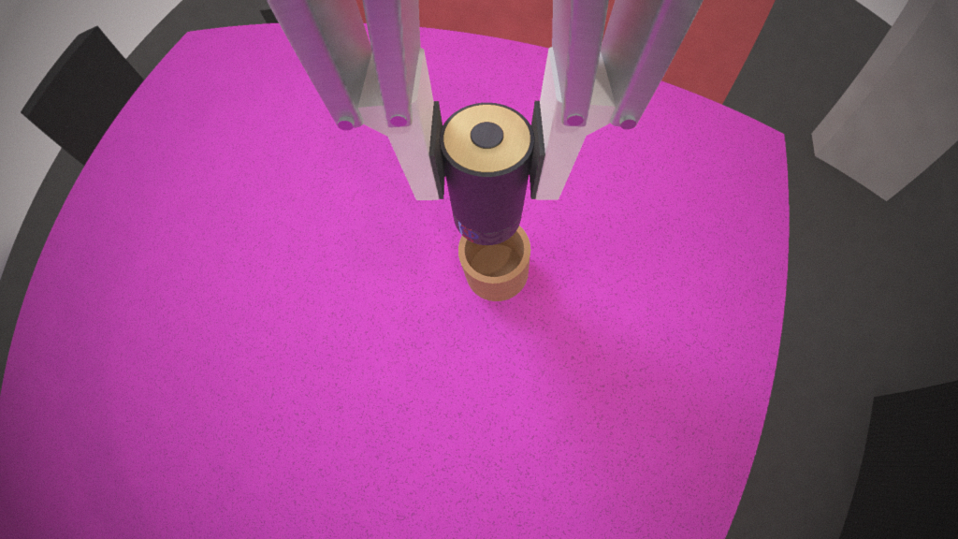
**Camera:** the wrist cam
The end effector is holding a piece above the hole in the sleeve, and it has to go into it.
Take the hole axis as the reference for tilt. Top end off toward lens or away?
toward

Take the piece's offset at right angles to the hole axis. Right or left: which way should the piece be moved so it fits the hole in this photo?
right

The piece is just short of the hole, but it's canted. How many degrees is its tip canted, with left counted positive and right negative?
+3.3°

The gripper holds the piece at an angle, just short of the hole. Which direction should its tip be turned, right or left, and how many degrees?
Right, 3.3 degrees
